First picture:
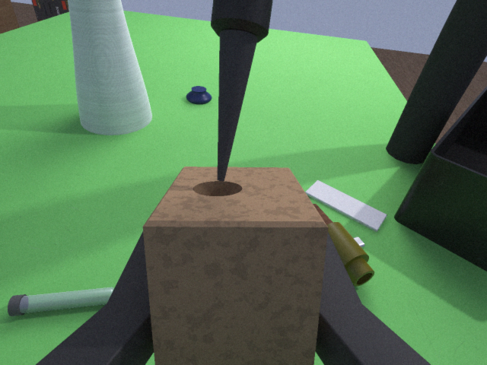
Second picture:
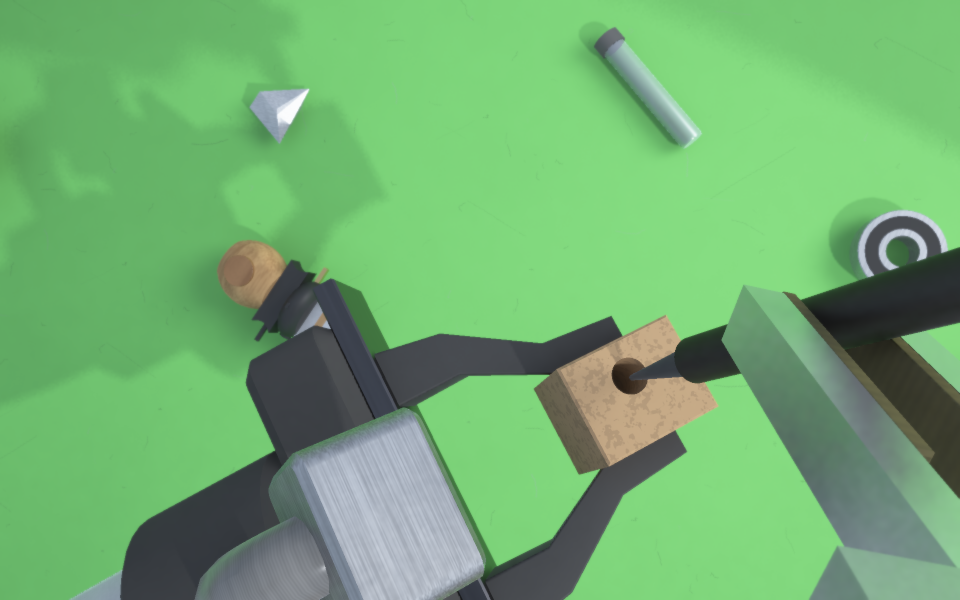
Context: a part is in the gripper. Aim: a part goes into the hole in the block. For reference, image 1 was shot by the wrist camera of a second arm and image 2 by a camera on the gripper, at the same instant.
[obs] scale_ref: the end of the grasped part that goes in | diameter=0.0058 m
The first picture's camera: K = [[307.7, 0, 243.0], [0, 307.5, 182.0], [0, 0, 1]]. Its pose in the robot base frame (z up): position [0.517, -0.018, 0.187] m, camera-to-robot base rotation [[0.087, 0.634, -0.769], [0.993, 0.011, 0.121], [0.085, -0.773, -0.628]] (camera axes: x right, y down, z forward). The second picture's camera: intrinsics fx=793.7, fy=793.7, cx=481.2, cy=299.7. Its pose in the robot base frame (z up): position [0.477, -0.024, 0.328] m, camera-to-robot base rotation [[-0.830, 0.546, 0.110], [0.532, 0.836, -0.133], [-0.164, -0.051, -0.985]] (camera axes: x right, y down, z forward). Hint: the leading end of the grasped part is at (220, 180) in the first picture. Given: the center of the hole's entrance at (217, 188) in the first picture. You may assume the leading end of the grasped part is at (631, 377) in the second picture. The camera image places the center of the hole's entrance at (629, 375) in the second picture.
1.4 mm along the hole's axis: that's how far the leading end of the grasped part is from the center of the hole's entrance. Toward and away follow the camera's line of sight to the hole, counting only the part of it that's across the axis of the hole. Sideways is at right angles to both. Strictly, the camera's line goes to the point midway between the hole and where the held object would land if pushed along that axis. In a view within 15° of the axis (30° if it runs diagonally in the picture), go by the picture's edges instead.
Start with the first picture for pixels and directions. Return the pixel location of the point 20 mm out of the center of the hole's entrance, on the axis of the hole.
(216, 57)
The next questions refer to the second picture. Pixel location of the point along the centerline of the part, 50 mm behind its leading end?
(794, 331)
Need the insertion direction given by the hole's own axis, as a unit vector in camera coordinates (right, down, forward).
[-0.15, 0.28, 0.95]
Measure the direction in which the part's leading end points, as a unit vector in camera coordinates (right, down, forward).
[-0.33, 0.23, 0.91]
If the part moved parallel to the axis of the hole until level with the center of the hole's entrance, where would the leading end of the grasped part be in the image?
(629, 378)
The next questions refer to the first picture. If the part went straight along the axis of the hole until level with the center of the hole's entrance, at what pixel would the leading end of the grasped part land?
(220, 188)
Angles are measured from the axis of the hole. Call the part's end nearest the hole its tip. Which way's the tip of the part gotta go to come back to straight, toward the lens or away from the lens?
Away
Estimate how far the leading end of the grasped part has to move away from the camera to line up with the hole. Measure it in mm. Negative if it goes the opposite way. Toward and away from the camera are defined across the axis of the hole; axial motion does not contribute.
0.4
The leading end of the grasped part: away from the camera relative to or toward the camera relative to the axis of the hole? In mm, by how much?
Toward, 0.4 mm
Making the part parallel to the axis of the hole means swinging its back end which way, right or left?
Left
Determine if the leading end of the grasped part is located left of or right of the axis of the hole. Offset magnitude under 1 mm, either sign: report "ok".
ok
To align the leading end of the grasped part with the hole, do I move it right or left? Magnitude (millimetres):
Left, 0.5 mm
